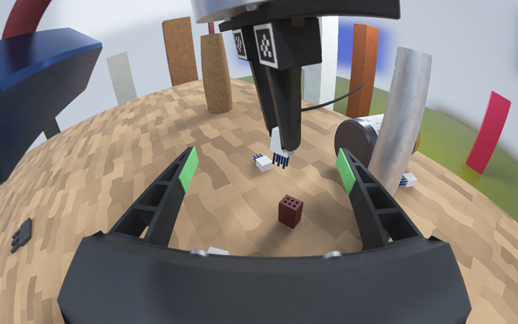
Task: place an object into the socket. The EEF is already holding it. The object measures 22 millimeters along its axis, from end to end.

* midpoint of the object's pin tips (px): [279, 164]
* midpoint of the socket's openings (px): [291, 202]
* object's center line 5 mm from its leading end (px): [281, 157]
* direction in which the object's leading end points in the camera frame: [-0.09, 0.85, 0.51]
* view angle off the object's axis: 59 deg
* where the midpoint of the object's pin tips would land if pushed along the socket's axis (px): [279, 199]

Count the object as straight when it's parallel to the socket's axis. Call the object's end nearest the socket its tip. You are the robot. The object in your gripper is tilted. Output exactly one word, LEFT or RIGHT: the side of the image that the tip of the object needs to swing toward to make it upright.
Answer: RIGHT

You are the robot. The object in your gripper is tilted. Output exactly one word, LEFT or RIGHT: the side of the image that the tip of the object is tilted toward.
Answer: LEFT

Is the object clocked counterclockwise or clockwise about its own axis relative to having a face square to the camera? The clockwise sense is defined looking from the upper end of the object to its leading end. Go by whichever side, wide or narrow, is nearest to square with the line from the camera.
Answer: clockwise

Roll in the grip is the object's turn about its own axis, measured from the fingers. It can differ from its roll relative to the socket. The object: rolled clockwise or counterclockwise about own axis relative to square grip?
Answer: counterclockwise

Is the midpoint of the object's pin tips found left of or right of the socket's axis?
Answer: left

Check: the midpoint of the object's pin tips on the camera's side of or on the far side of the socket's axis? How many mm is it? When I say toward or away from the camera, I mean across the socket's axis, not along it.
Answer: 2.1 mm to the far side
